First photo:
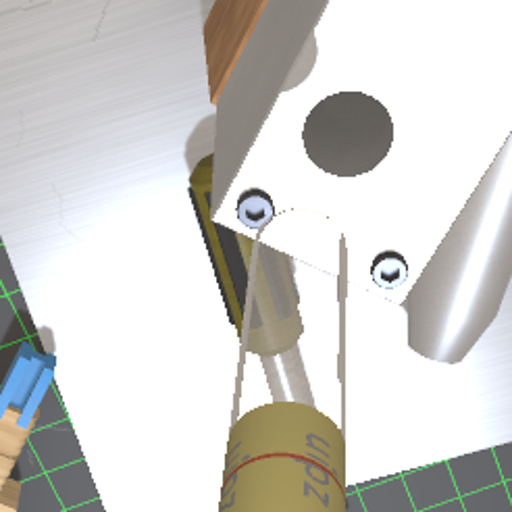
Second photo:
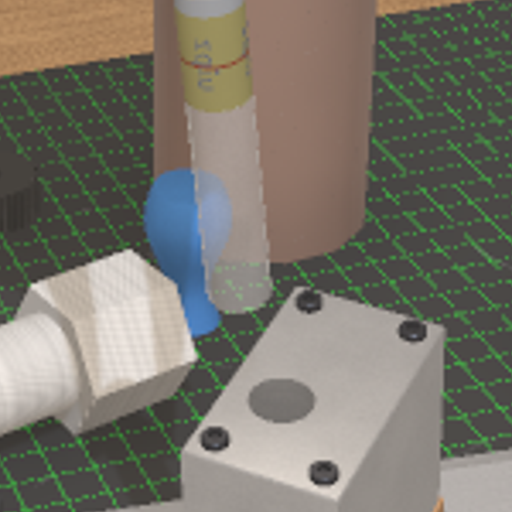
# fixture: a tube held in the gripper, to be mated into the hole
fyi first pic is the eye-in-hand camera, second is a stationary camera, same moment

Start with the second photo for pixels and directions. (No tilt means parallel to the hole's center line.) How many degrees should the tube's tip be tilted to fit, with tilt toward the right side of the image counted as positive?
-3°
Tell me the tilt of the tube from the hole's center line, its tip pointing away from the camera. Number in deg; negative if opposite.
0
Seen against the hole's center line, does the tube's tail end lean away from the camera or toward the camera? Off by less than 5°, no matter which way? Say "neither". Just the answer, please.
neither
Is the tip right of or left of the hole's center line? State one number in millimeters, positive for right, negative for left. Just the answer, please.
-8.2
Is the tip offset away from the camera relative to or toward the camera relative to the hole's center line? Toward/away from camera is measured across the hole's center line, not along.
toward
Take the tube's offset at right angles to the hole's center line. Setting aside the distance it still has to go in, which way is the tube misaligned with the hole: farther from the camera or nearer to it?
Nearer
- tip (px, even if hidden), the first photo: [300, 247]
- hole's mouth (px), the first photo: [348, 134]
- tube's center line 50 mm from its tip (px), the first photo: [286, 449]
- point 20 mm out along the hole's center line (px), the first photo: [355, 188]
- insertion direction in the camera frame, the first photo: [0.02, -0.55, 0.84]
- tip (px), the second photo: [239, 295]
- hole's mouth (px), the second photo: [281, 400]
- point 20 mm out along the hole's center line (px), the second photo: [280, 328]
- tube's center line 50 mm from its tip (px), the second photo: [219, 94]
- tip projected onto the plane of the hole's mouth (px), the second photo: [243, 412]
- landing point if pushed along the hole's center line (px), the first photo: [294, 156]
